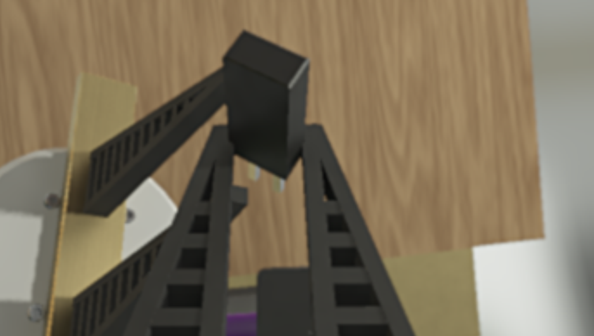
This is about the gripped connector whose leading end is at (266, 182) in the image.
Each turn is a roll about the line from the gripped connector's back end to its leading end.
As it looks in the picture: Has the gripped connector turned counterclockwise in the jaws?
No
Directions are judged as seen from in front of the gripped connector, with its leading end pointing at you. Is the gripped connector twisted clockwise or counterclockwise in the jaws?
Counterclockwise
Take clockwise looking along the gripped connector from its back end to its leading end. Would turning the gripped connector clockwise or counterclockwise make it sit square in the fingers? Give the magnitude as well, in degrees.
30° counterclockwise
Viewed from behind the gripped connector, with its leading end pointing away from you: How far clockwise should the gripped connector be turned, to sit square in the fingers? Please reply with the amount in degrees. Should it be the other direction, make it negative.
-30
